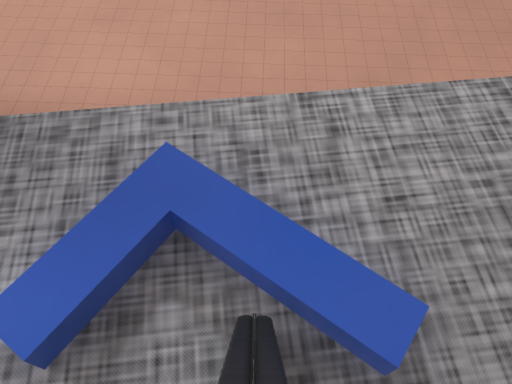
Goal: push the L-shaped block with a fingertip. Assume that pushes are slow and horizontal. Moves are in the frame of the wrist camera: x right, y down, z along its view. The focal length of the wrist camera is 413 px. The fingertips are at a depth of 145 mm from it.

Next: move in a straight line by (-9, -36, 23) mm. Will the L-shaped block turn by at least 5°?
Yes.
